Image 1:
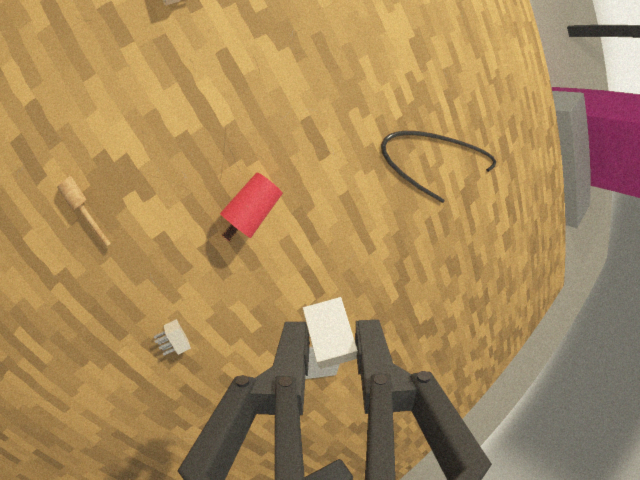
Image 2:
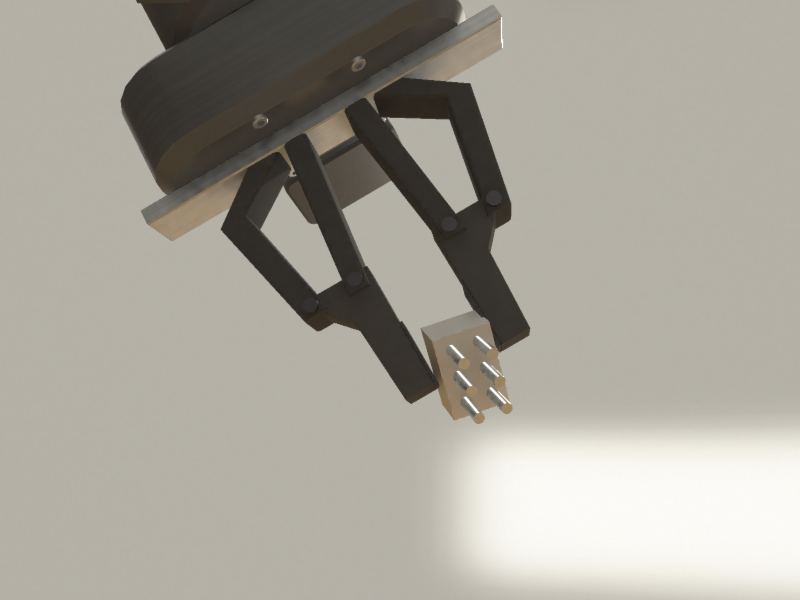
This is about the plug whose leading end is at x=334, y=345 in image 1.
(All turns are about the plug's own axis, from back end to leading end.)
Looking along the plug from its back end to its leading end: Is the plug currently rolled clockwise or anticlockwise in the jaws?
anticlockwise
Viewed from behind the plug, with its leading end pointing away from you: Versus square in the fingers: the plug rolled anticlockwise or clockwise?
anticlockwise
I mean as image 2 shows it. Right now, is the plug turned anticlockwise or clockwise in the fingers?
clockwise
